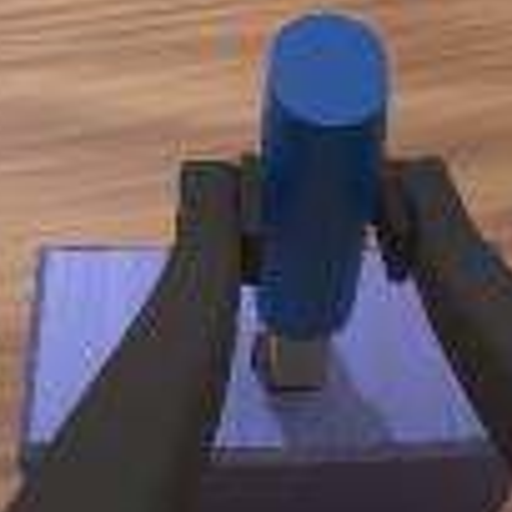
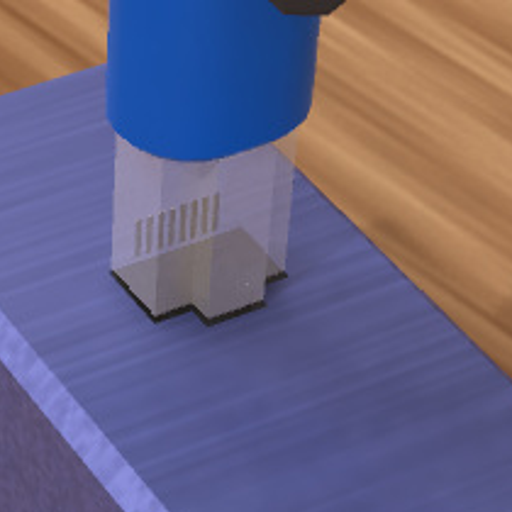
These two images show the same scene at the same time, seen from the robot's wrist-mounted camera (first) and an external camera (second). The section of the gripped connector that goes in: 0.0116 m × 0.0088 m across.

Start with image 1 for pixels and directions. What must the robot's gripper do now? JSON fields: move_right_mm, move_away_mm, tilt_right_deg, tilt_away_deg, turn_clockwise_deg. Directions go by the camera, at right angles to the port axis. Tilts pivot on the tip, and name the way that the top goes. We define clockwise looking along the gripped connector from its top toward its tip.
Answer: {"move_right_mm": 0.0, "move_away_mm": -0.1, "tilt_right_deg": 0, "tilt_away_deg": 0, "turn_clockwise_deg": 0}
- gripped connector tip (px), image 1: [295, 347]
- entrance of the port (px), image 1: [295, 349]
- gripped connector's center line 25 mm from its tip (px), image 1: [308, 242]
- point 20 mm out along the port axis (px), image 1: [305, 268]
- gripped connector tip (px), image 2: [197, 271]
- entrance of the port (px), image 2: [198, 274]
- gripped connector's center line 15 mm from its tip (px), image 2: [208, 110]
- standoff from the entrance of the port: 0.3 mm
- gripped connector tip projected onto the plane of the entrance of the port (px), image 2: [197, 275]
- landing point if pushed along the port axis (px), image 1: [295, 348]
